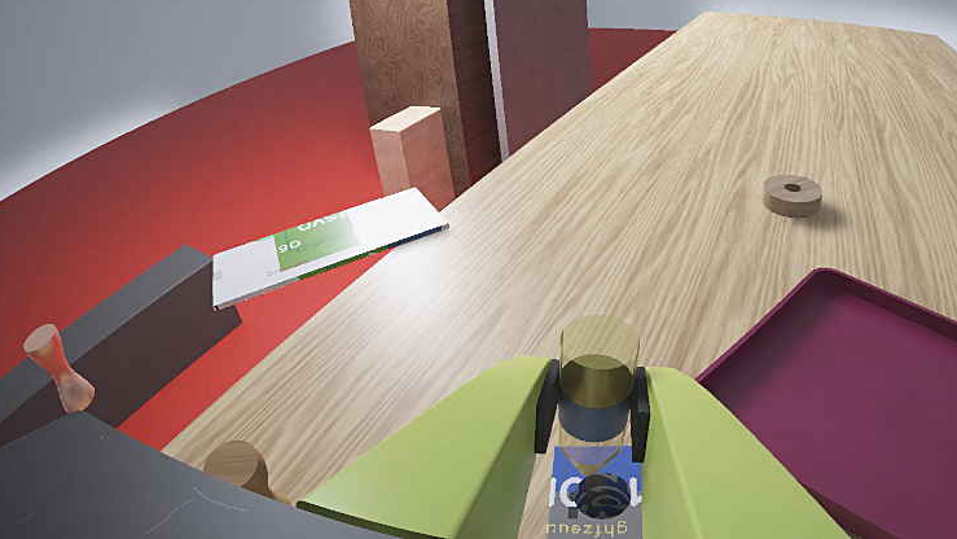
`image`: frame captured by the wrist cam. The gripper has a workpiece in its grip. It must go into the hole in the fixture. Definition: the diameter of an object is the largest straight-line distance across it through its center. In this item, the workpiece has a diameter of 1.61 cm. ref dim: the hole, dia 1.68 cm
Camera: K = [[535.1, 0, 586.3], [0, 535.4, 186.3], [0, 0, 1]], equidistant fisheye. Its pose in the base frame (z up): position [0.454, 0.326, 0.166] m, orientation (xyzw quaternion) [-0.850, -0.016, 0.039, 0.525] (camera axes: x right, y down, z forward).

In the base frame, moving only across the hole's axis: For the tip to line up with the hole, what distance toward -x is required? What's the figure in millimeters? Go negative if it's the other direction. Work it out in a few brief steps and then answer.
Move to the right ≈ 3.6 mm, along [0.99, 0.12, 0.00]
Move away from the viewer ≈ 3.4 mm, along [-0.12, 0.99, 0.00]
x: 3.6 × 0.99 + 3.4 × -0.12 = 3.2 mm
Answer: -3.2
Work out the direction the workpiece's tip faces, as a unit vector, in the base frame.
[-0.10, 0.00, -0.99]
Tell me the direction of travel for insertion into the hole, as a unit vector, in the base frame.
[0.00, 0.00, -1.00]
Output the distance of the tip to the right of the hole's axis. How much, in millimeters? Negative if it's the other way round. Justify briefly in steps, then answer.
Tip at (587, 469), hole at (602, 495)
Gap along the axis ≈ 20.1 mm
Pushed straight in, it lands at (591, 505)
Its miss has a component of 12.3 px to the left
Scale that way ≈ 3.45 px/mm
Offset = 12.3 / 3.45 = 3.6 mm
Answer: -3.6
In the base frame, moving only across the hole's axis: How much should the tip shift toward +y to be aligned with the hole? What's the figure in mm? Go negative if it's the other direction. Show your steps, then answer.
Move to the right ≈ 3.6 mm, along [0.99, 0.12, 0.00]
Move away from the viewer ≈ 3.4 mm, along [-0.12, 0.99, 0.00]
y: 3.6 × 0.12 + 3.4 × 0.99 = 3.8 mm
Answer: 3.8
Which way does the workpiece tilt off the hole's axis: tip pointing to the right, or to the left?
Left
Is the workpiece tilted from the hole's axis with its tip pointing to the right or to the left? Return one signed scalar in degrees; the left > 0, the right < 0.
6
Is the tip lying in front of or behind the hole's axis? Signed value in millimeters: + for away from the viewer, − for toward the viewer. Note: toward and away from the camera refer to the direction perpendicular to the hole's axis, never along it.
-3.4
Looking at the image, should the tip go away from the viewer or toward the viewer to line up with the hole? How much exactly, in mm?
3.4 mm away
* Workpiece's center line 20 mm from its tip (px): (592, 425)
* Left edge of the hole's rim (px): (573, 497)
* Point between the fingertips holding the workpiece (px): (595, 385)
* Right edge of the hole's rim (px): (631, 492)
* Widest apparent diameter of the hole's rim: 57 px
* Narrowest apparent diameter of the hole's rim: 47 px
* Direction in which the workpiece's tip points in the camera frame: [-0.05, 0.89, 0.45]
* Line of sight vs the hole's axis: 30 degrees
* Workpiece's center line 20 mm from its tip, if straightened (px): (583, 424)
